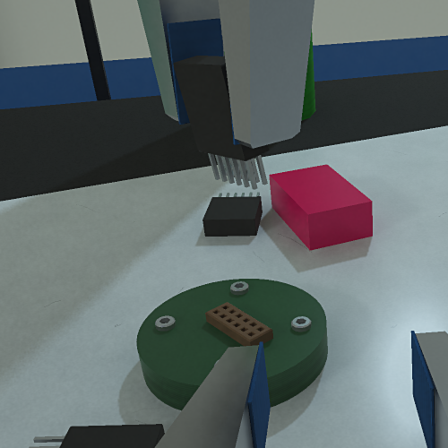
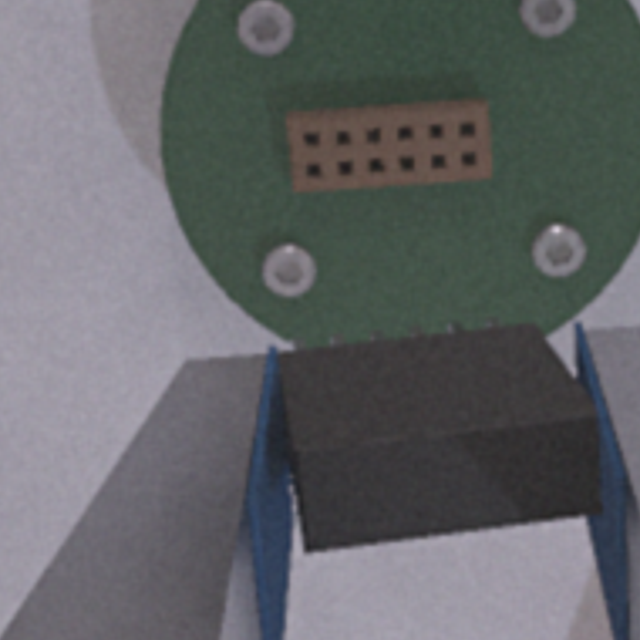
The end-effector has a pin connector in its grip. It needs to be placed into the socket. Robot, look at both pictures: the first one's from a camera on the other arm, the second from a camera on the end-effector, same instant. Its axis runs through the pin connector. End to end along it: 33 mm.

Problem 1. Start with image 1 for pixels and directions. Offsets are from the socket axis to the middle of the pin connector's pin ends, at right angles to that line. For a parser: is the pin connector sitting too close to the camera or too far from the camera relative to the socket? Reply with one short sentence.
It is too far from the camera.
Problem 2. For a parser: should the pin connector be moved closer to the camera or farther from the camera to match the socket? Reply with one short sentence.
It should be moved closer to the camera.
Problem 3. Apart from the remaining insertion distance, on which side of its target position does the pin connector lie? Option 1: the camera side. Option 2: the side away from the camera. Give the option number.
2
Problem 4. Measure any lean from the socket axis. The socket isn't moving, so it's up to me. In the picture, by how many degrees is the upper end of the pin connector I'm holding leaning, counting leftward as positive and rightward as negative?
8°
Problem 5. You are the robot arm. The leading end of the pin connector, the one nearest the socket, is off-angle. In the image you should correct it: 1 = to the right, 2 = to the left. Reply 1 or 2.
2
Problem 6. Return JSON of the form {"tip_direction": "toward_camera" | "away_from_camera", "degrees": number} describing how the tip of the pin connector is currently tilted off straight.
{"tip_direction": "toward_camera", "degrees": 3}
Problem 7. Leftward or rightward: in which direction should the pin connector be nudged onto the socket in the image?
Leftward
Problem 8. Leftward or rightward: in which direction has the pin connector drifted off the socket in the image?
Rightward
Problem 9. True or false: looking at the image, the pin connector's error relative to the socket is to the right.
True
